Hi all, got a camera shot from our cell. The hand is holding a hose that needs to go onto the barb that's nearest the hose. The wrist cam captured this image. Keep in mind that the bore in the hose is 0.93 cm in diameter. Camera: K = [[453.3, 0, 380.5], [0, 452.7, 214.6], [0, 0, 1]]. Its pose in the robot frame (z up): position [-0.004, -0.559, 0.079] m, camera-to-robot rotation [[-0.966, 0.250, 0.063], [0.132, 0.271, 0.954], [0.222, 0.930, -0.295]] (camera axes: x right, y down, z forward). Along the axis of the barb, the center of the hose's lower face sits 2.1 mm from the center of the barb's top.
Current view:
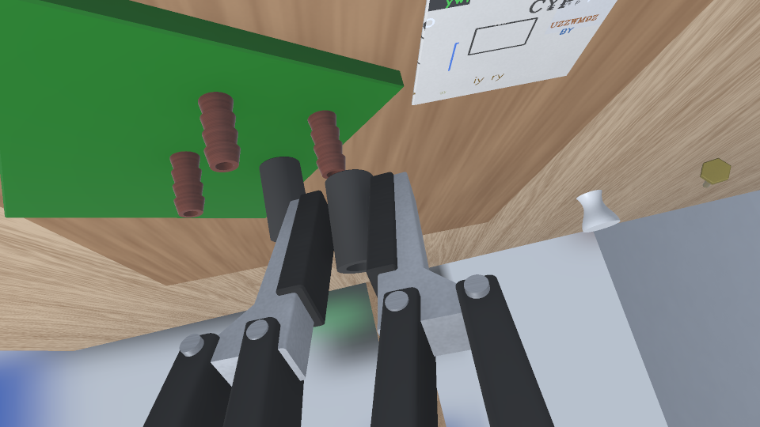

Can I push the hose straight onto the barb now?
Not yet. Tilt the hose's back end 3 degrees to the right and 2 degrees away from the viewer, pivoting on its leading end. Move the hose 4.0 mm to the left and 1.8 mm toward the viewer. Then slide it straight on.

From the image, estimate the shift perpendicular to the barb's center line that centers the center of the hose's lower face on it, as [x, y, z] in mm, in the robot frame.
[3.7, -2.3, 0.0]

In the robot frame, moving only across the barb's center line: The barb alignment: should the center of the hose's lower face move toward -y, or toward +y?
-y

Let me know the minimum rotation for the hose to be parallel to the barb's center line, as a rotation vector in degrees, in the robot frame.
[-2, -3, 0]

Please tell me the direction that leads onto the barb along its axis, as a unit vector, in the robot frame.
[0.00, 0.00, -1.00]
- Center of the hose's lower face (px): (349, 179)
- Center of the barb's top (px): (333, 174)
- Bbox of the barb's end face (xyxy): [322, 168, 345, 179]
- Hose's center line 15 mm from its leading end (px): (356, 227)
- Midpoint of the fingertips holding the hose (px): (352, 202)
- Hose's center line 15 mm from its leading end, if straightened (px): (359, 227)
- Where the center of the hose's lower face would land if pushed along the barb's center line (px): (347, 173)
